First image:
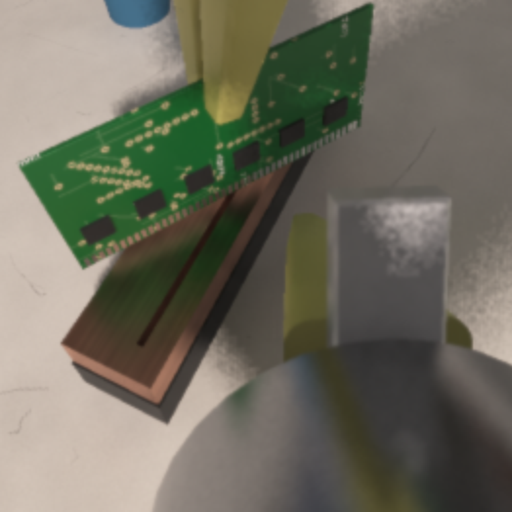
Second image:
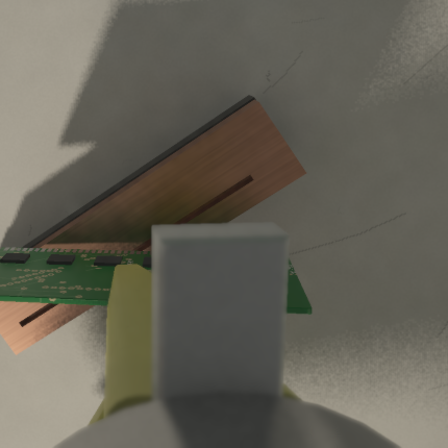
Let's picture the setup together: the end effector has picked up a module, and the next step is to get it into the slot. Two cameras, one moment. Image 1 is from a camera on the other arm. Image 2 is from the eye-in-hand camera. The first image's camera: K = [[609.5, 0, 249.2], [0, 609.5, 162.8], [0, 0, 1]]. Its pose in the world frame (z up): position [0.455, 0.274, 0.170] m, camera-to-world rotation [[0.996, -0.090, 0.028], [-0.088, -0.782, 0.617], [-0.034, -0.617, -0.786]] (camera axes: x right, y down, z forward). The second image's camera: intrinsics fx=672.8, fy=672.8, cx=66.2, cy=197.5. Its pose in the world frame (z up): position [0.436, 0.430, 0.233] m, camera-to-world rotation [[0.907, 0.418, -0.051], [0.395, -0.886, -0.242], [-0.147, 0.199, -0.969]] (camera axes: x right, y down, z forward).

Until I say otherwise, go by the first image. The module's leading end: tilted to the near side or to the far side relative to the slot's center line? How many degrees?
0.9° to the far side
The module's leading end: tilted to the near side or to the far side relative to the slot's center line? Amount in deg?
0.9° to the far side
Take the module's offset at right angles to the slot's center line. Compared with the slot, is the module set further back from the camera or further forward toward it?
Further back
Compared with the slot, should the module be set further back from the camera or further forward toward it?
Further forward
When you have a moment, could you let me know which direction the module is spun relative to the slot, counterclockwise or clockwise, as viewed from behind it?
Clockwise
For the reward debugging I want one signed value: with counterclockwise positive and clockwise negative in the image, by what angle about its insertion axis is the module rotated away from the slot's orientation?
-34.1°
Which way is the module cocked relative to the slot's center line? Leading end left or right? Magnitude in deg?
2.1° right
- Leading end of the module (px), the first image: [229, 191]
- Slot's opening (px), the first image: [223, 206]
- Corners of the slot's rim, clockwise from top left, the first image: [281, 104], [287, 106], [146, 341], [139, 337]
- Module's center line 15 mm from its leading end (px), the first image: [223, 159]
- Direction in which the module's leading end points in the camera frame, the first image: [0.07, 0.60, 0.80]
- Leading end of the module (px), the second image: [139, 253]
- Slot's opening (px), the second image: [130, 254]
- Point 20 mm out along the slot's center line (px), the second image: [126, 274]
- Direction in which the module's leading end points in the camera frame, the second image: [0.19, -0.20, 0.96]
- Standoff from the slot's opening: 3.3 mm
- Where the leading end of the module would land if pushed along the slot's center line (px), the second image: [139, 250]
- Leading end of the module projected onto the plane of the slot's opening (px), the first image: [230, 198]
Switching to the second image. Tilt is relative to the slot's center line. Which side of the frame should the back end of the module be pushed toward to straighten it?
Right
